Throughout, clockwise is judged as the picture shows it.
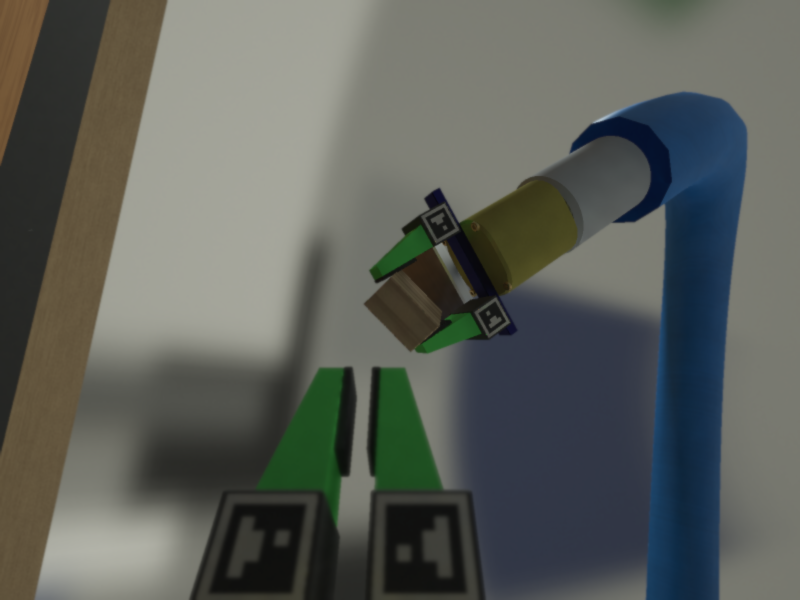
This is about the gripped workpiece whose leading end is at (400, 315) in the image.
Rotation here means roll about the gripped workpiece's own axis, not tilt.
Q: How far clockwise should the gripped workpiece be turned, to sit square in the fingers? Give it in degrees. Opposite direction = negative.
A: 14.7
